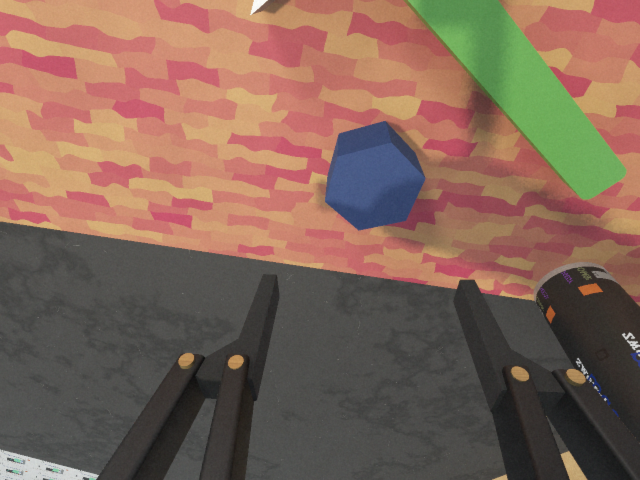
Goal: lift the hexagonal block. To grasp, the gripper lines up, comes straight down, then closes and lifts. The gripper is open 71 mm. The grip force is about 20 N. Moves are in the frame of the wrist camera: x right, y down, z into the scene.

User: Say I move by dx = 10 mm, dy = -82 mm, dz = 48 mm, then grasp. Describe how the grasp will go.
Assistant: A finger catches its edge, and pushes it aside.

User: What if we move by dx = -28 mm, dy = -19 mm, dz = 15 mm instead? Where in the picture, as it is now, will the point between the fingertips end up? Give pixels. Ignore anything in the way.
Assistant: (297, 241)

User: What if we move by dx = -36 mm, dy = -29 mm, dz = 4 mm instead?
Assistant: (277, 216)

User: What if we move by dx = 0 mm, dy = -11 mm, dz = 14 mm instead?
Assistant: (361, 259)

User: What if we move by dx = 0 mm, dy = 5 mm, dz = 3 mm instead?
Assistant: (364, 299)

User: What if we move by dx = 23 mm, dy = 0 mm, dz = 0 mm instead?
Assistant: (423, 288)

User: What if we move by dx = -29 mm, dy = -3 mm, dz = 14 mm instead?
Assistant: (296, 277)

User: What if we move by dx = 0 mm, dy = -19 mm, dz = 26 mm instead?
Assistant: (358, 240)

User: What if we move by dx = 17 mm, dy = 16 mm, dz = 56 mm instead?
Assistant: (382, 303)
